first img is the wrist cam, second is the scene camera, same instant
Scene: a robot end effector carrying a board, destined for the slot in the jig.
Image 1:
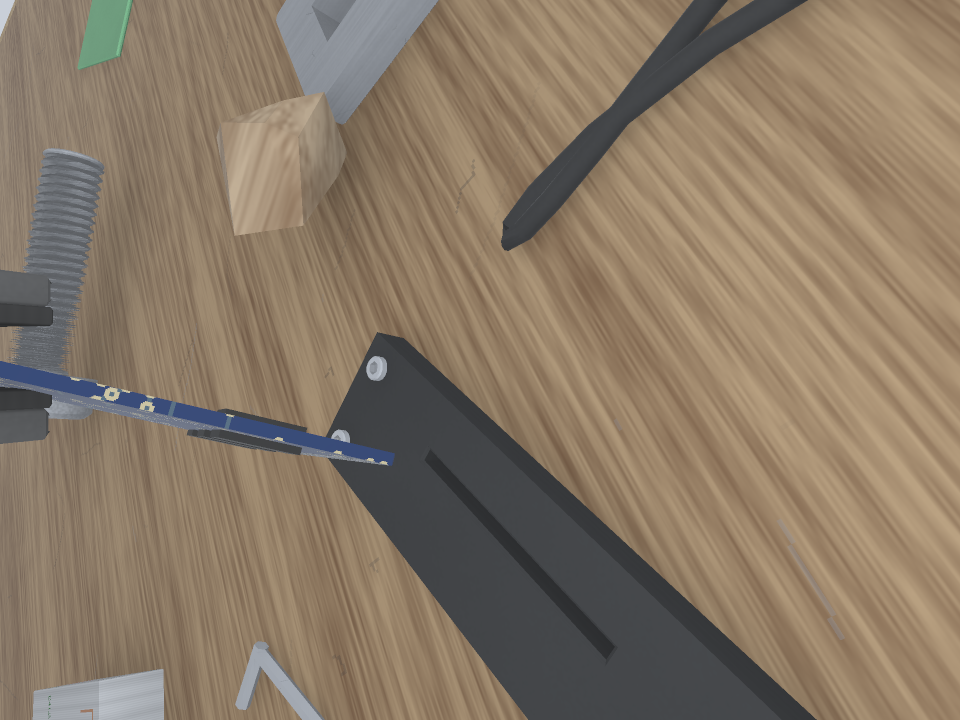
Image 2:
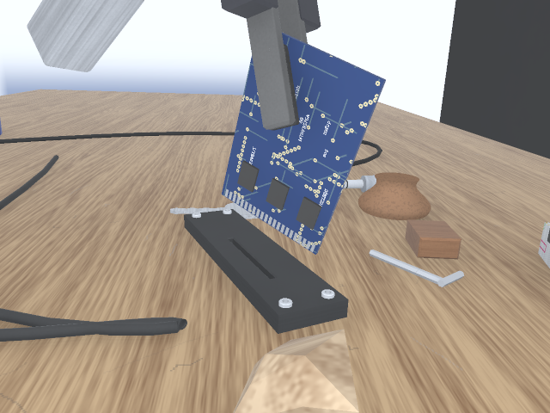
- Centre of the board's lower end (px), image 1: x=338, y=454
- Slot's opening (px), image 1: x=504, y=541
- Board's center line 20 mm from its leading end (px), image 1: x=206, y=424
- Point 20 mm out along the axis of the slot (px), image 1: x=413, y=548
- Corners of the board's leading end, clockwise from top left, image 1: x=302, y=445, x=394, y=453, x=391, y=466, x=300, y=454
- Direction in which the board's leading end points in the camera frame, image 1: [0.85, 0.27, 0.44]
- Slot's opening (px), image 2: x=249, y=255
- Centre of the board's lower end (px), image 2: x=267, y=222
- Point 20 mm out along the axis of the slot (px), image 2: x=250, y=212
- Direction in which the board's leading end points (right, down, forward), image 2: [-0.24, 0.79, 0.57]
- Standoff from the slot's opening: 22 mm
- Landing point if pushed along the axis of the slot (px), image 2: x=265, y=274
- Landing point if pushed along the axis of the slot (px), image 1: x=439, y=459
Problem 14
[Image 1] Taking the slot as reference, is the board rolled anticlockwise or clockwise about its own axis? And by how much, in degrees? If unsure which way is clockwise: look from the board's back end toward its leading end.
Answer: 31° anticlockwise
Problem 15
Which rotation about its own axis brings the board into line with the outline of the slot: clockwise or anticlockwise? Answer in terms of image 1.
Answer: Clockwise
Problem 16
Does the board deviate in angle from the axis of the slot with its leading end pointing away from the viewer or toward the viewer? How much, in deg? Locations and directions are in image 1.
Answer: 19° toward
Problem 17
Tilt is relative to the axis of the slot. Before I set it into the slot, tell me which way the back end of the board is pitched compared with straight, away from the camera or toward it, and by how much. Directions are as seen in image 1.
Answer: Away from the camera by 19°
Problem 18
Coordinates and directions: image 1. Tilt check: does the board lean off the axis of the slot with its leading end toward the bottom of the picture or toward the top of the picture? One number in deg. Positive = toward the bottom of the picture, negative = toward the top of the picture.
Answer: 11
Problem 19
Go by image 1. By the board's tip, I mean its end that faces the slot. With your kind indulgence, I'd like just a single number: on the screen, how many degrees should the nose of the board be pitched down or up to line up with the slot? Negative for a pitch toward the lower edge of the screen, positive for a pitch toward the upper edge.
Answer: +11°
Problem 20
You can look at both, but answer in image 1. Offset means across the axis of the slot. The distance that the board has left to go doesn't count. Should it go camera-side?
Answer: Yes.
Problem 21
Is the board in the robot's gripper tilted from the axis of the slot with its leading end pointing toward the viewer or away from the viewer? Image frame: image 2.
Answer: Away
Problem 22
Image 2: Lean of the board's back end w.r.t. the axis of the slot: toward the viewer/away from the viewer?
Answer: Toward
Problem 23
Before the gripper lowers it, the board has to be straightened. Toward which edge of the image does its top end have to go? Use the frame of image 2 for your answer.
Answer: Left
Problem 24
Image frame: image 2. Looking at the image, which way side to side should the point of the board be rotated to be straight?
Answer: Right
